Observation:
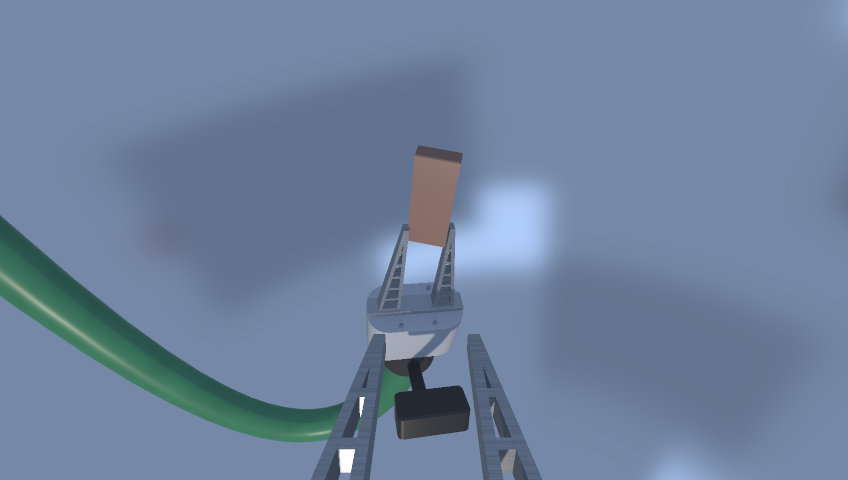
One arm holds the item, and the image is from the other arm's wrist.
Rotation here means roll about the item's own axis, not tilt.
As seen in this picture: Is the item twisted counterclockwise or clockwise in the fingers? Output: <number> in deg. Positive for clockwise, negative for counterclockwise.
19
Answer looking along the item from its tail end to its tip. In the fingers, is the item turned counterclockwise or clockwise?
Counterclockwise
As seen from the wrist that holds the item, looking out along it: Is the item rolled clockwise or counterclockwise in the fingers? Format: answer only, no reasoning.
Counterclockwise
